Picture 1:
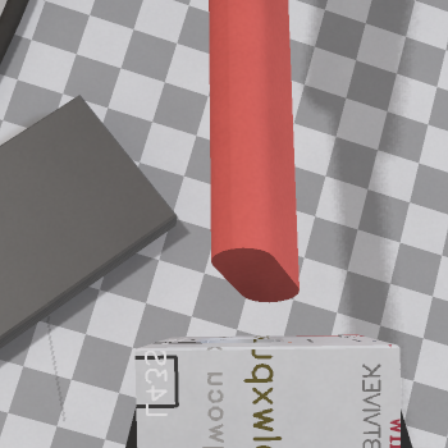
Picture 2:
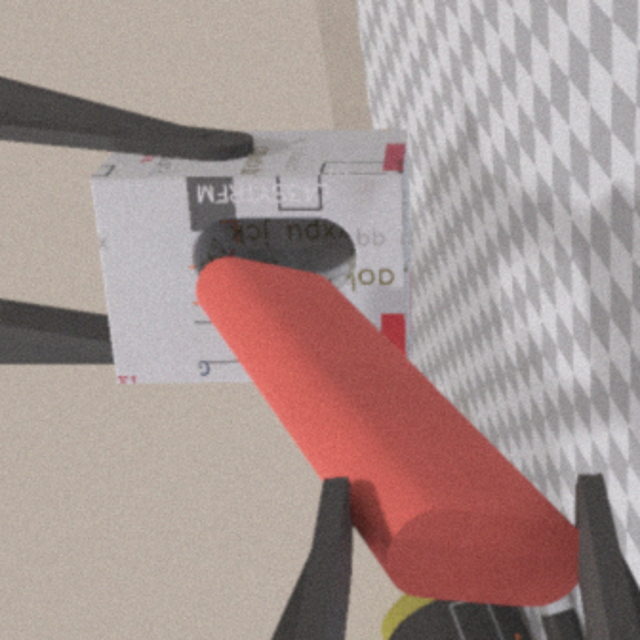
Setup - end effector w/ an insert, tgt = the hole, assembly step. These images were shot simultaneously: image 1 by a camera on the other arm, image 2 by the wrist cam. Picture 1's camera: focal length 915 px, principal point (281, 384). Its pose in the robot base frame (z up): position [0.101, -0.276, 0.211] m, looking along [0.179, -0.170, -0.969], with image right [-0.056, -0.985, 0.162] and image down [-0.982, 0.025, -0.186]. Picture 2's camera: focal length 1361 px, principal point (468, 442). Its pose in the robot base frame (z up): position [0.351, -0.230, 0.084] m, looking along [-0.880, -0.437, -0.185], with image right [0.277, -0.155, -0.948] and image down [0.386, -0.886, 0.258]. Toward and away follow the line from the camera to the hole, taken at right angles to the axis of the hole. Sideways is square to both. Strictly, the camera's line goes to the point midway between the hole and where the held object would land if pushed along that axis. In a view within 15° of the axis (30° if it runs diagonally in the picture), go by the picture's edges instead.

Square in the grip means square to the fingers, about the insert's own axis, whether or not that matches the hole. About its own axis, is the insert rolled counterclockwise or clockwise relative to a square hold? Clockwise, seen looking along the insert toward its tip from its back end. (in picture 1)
Clockwise

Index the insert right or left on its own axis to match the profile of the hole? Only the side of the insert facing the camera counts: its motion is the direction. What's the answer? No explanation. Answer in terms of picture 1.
Right

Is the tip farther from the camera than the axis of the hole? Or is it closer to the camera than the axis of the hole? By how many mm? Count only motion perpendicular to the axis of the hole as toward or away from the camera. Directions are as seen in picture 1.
Closer, 0.3 mm

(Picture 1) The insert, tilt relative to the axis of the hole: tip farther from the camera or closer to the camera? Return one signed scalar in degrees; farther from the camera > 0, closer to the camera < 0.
-21

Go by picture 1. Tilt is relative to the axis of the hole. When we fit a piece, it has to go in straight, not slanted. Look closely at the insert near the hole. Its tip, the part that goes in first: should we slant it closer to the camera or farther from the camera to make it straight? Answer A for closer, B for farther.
B
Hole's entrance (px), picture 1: (240, 339)
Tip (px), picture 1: (257, 277)
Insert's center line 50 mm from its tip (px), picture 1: (250, 19)
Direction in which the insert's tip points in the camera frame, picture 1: [0.03, 0.96, -0.29]
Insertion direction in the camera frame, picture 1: [0.01, 1.00, 0.08]
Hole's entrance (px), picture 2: (275, 257)
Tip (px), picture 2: (268, 296)
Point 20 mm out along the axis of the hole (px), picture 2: (260, 300)
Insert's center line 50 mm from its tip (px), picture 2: (369, 416)
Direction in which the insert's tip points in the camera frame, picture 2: [-0.38, -0.39, 0.84]
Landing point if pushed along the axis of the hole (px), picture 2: (275, 274)
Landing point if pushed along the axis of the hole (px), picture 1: (258, 339)

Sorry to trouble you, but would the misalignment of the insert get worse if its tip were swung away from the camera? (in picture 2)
Yes
